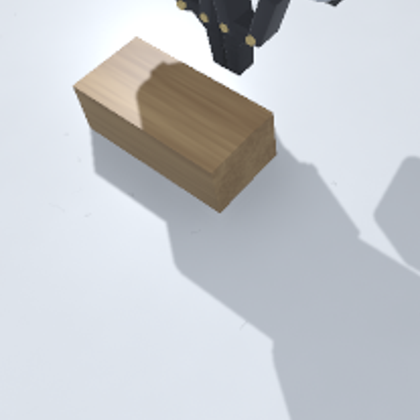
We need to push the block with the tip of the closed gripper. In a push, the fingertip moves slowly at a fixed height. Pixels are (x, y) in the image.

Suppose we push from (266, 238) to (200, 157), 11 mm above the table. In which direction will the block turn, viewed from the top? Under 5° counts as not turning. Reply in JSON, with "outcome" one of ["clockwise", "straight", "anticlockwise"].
{"outcome": "straight"}
